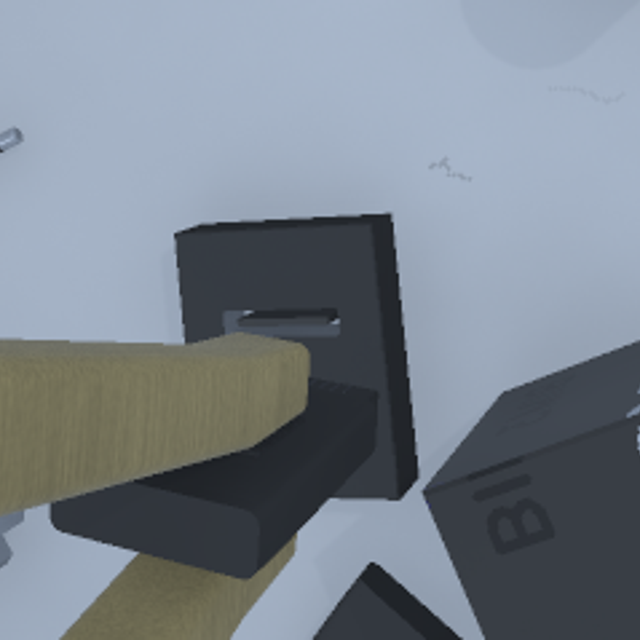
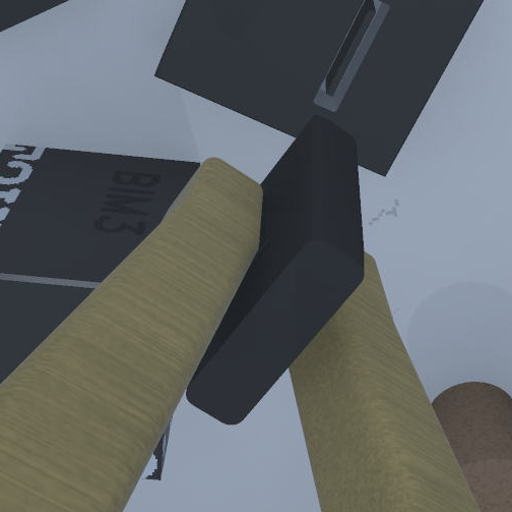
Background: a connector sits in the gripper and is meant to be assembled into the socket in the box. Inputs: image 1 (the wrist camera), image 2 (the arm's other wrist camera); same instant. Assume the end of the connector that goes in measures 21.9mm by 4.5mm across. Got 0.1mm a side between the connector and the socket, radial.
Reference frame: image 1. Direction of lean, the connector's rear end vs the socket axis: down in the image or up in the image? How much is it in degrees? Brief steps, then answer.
Tip at (311, 391)
50 mm back along its center line: (151, 521)
If it were straight, that would be at (155, 509)
The difference has a component of 12.2 px down in the image
At about 8.49 px/mm, that's 12.2 / 8.49 = 1.4 mm
Its rear end leans asin(1.4 / 50) = 2° that way, so its tip points up in the image
=> down, 2°
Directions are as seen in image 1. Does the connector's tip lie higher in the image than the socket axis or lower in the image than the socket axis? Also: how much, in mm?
lower, 3.5 mm
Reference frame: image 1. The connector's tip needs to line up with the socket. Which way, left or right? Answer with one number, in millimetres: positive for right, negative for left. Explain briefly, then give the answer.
Tip at (311, 391), socket at (280, 323)
Gap along the axis ≈ 24.8 mm
Pushed straight in, it lands at (364, 351)
Its miss has a component of 84.5 px right
Scale that way ≈ 5.36 px/mm
Offset = 84.5 / 5.36 = 15.8 mm
=> -15.8
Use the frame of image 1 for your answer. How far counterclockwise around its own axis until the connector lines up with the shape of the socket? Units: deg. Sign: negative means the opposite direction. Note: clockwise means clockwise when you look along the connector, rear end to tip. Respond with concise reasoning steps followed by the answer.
Across its tip, its midline runs from (310, 405) to (312, 377)
Matched to the socket, that would run from (313, 405) to (309, 376)
So it's rolled about 11° clockwise
=> 11
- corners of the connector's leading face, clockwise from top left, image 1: (248, 364), (379, 390), (377, 419), (246, 392)
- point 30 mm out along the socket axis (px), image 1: (204, 367)
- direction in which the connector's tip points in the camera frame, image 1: [0.36, -0.02, 0.93]
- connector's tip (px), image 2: (286, 171)
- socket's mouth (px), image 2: (350, 55)
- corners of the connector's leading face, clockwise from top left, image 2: (315, 112), (337, 128), (259, 227), (237, 213)
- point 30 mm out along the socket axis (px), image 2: (358, 116)
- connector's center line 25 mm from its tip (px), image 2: (280, 241)
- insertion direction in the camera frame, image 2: [0.01, -0.44, 0.90]
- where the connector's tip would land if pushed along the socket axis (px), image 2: (288, 115)
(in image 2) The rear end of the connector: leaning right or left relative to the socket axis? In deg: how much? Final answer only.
left, 1°
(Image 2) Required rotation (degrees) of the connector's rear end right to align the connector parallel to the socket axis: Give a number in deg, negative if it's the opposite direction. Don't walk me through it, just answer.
1
